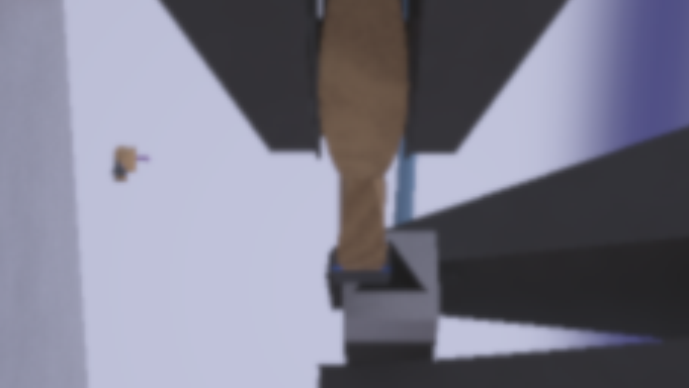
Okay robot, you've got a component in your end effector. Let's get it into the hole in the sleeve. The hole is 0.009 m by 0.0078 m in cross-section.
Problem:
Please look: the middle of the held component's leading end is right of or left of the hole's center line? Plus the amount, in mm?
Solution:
Left, 4.1 mm
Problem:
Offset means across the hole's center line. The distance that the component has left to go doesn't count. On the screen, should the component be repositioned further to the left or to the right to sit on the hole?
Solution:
It should be repositioned further to the right.
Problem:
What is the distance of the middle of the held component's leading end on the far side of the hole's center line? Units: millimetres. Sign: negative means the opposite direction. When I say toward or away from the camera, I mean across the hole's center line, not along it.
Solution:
0.0
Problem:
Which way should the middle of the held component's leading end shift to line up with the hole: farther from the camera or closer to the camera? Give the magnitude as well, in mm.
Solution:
0.0 mm
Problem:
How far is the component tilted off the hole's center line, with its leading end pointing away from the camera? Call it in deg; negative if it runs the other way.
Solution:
0.2
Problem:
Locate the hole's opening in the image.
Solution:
(390, 273)
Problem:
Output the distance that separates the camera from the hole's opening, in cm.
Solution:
15.1 cm
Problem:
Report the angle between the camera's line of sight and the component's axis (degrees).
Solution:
33.7°
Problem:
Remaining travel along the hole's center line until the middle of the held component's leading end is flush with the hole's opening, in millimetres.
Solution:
0.8 mm
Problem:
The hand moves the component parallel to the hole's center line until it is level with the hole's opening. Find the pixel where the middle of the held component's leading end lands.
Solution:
(361, 273)
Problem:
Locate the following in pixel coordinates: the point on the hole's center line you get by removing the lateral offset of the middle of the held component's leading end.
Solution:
(390, 270)
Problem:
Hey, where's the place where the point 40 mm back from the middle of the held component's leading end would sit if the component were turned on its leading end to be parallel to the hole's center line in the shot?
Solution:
(361, 64)
